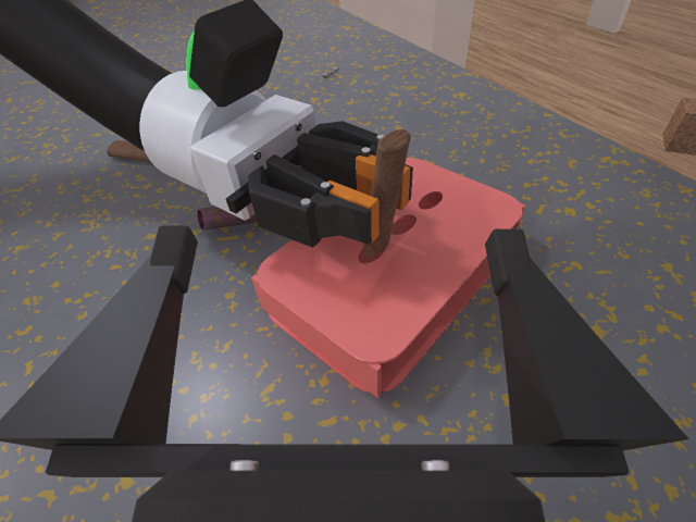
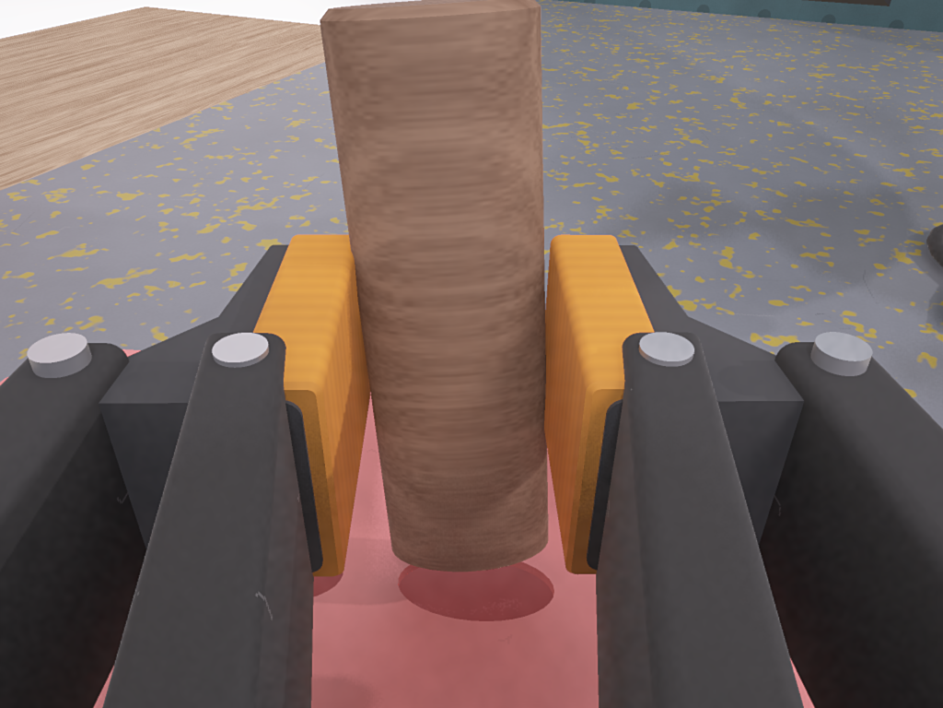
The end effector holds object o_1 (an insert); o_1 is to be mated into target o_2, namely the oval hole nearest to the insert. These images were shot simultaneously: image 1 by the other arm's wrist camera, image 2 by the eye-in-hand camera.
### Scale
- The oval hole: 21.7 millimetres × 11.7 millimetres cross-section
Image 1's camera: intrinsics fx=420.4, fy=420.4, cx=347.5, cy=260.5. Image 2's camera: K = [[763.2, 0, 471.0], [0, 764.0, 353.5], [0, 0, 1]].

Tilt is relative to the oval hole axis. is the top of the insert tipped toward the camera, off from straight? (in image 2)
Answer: no

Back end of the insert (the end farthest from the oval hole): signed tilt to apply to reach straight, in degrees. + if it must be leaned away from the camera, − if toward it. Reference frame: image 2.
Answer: -6°

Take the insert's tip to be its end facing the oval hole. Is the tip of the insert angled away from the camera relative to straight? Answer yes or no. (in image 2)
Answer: no

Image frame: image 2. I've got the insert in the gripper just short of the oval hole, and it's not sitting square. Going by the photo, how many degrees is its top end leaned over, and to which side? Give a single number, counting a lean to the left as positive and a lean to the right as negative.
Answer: 4°

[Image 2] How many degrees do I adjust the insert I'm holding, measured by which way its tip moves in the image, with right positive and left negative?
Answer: -4°

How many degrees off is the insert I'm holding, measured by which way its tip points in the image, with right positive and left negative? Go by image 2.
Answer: 4°

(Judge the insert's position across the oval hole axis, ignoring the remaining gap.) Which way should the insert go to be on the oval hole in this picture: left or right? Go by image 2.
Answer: right

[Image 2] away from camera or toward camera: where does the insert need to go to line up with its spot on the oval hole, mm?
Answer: toward camera, 2.1 mm

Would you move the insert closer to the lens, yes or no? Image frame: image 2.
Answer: Yes

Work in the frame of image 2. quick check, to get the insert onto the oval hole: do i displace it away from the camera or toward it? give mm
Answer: toward the camera, 2.1 mm

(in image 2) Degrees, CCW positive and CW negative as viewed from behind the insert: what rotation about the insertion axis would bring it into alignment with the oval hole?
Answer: -6°
